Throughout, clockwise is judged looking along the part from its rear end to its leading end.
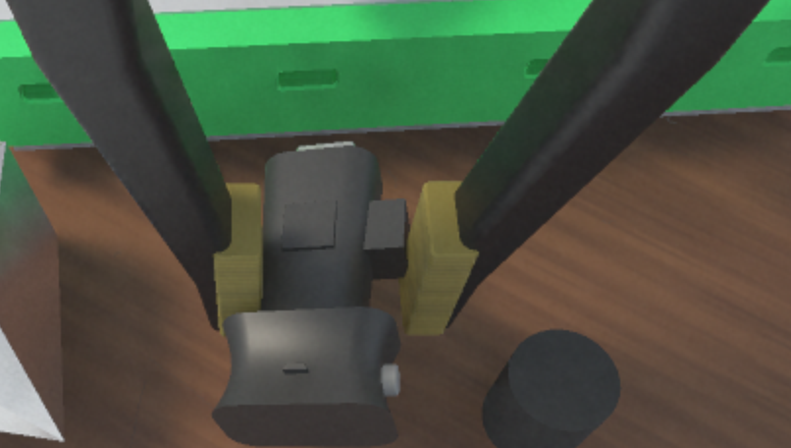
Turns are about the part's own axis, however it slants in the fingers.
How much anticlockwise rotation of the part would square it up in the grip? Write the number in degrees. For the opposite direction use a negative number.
-16

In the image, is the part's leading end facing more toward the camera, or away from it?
away
